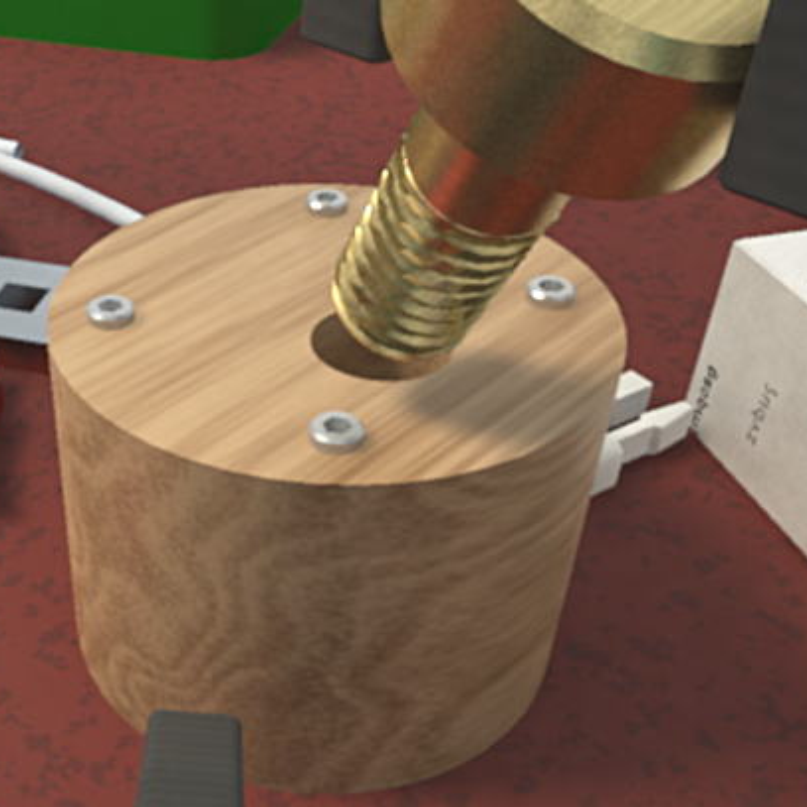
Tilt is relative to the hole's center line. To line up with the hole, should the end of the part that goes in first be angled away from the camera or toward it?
toward
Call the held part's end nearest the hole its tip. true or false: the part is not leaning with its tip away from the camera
false
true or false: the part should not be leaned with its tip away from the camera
true
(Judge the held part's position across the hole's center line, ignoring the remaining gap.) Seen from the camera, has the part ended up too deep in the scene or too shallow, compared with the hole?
Too shallow
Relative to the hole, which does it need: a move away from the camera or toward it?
away
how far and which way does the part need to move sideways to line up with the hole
1.5 mm left
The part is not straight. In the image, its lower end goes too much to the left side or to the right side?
left
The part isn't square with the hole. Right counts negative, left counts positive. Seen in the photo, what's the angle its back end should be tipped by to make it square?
16.4°
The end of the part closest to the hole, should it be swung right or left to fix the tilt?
It should be swung right.
